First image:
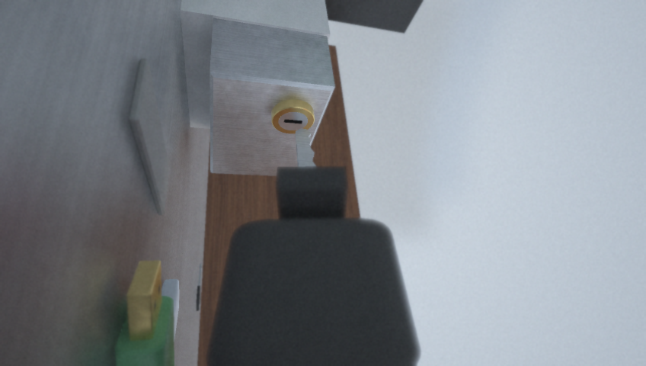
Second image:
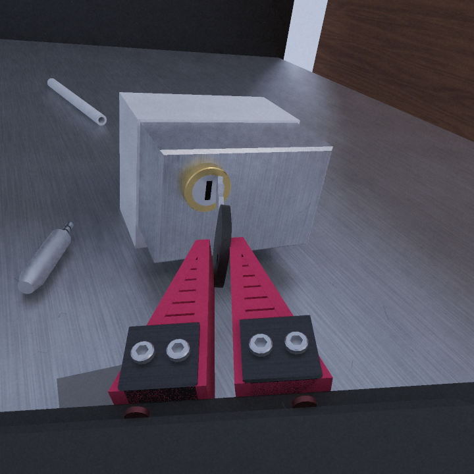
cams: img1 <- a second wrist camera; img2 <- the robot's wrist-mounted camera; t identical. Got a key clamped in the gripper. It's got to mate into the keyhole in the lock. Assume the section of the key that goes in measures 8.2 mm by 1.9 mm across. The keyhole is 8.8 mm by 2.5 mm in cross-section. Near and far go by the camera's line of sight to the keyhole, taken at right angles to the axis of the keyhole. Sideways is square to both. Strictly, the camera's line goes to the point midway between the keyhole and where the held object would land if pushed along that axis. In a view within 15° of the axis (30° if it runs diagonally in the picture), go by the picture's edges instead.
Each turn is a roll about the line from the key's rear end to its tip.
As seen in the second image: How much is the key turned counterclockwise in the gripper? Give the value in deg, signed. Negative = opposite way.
-12.0
